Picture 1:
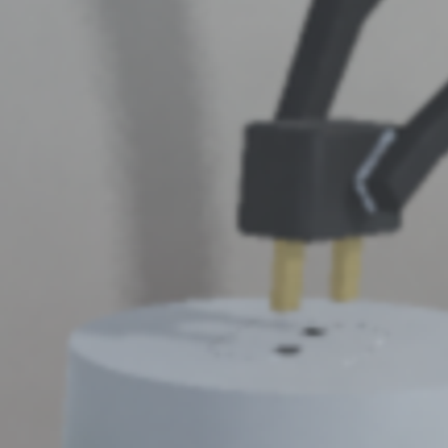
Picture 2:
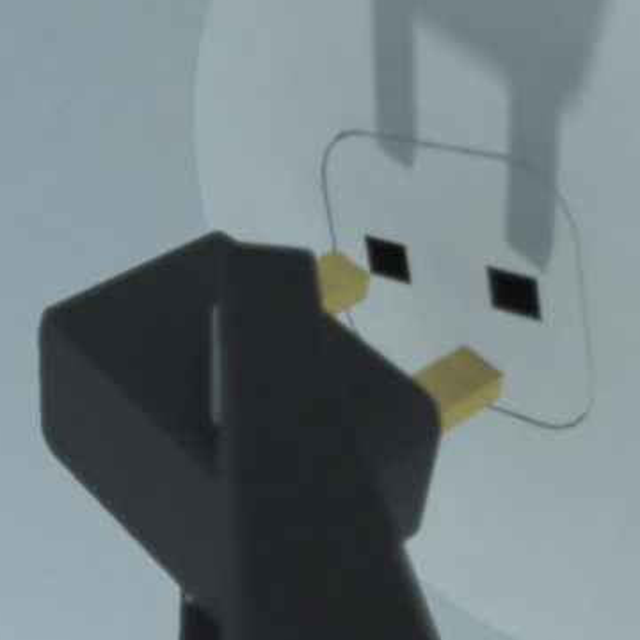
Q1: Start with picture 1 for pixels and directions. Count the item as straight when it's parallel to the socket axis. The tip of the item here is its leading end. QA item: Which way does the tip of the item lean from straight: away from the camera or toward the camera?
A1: The tip leans 2° toward the camera.

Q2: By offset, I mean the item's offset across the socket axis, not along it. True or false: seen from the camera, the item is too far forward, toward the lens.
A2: False

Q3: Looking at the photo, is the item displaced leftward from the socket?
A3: No
